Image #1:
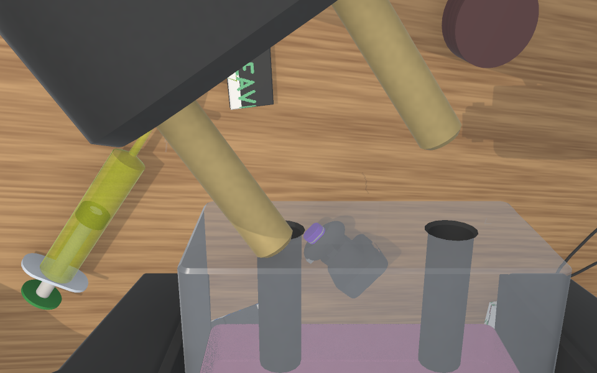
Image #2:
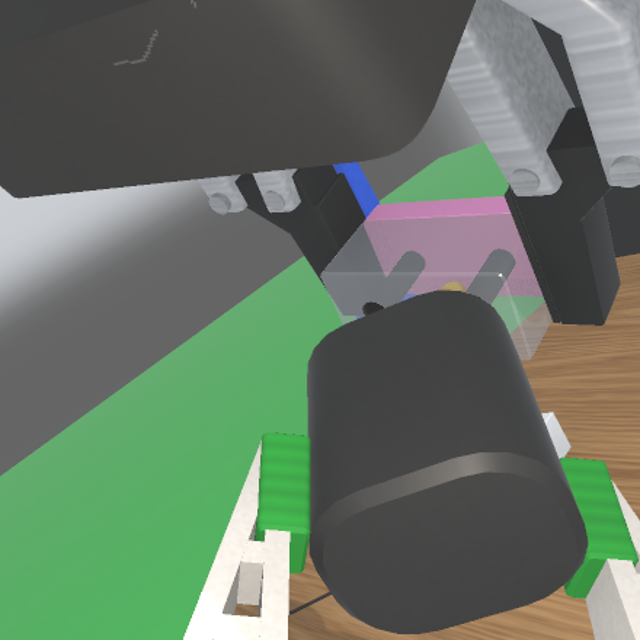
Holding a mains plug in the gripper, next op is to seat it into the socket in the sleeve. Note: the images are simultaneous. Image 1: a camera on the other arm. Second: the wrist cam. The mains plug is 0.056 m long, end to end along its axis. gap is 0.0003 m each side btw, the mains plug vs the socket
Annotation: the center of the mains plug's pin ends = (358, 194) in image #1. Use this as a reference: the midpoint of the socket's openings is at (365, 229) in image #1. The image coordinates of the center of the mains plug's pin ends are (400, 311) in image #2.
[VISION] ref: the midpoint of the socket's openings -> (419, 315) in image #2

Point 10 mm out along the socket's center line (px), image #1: (368, 141)
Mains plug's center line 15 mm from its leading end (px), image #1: (269, 63)
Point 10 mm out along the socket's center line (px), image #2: (395, 351)
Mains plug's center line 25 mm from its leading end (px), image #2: (417, 399)
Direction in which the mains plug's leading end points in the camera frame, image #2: [0.05, -0.50, 0.86]
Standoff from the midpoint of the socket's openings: 6.4 mm
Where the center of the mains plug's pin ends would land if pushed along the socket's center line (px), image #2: (416, 289)
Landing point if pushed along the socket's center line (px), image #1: (356, 254)
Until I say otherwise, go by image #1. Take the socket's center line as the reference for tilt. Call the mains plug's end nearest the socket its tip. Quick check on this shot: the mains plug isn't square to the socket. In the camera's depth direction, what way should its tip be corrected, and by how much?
Toward the camera, 6°
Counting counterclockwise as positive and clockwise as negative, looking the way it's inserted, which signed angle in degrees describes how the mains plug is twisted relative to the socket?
4°
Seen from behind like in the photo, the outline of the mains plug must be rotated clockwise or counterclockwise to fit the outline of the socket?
clockwise
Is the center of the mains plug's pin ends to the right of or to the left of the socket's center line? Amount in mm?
0.8 mm left
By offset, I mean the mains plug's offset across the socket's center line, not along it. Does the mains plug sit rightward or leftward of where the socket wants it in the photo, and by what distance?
Leftward, 0.8 mm
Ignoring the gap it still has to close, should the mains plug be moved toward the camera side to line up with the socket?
No
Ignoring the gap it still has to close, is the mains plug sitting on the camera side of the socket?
Yes
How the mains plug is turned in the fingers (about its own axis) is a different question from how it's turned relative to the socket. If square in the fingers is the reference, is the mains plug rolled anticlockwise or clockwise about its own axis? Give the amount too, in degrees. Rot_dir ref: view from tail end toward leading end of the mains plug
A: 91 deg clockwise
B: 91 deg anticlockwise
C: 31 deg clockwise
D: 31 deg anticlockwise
D
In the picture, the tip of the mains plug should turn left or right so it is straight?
left
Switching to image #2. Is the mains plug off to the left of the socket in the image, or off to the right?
It's off to the left.
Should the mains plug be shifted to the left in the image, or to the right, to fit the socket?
It should be shifted to the right.
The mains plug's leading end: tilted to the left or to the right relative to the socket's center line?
Left
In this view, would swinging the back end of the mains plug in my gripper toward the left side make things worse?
No
